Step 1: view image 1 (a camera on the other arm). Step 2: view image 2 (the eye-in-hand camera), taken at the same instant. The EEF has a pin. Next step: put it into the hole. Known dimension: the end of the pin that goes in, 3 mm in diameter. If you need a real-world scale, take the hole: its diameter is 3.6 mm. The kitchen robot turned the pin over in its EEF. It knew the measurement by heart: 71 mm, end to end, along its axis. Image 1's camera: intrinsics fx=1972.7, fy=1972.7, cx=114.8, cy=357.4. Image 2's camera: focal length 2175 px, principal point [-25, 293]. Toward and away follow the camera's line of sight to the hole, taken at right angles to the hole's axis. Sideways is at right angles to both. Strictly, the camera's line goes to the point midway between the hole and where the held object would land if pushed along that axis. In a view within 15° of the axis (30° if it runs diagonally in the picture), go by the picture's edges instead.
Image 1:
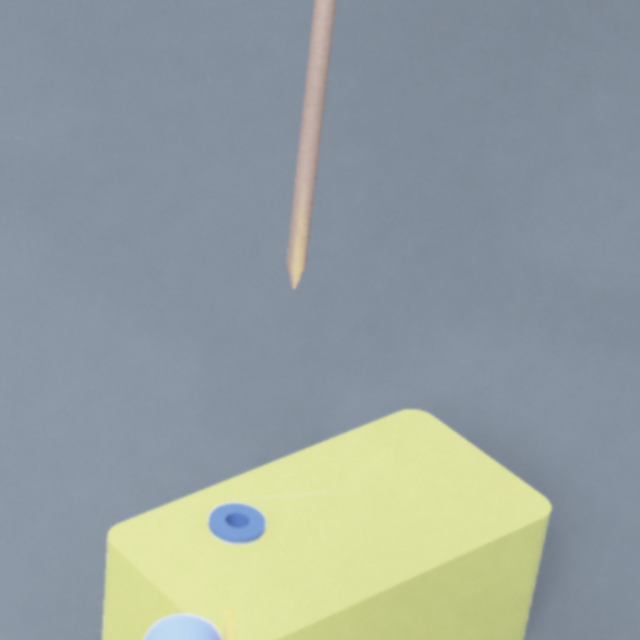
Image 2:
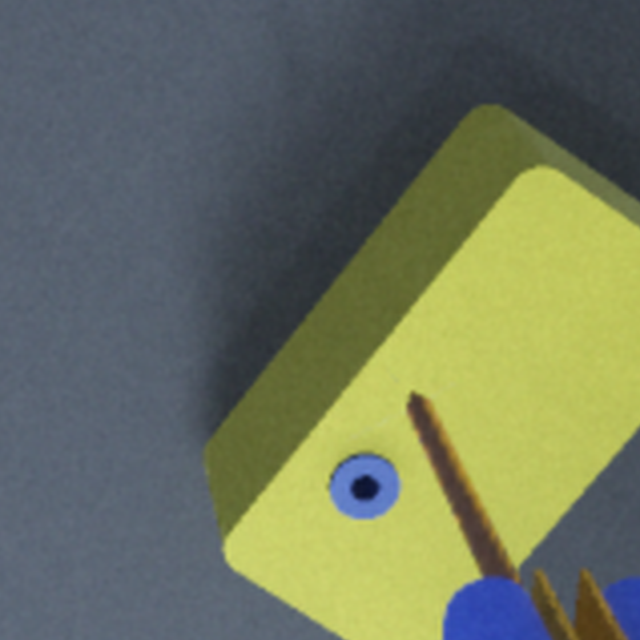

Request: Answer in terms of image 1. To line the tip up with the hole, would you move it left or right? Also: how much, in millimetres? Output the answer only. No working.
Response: Left, 5 mm
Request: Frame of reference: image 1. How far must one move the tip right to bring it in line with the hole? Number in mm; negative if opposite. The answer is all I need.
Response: -5
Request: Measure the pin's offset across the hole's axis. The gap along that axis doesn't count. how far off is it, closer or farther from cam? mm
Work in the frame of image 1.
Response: farther, 24 mm
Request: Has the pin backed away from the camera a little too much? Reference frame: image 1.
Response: Yes
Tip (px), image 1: [293, 287]
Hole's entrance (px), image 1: [237, 520]
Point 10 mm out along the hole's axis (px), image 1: [242, 466]
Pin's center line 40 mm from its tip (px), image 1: [320, 44]
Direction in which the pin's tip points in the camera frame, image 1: [-0.04, 0.83, 0.55]
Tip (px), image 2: [412, 392]
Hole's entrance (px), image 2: [365, 488]
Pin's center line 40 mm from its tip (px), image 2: [494, 565]
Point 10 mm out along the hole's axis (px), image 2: [379, 524]
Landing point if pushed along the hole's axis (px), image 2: [369, 304]
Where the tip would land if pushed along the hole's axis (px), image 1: [277, 432]
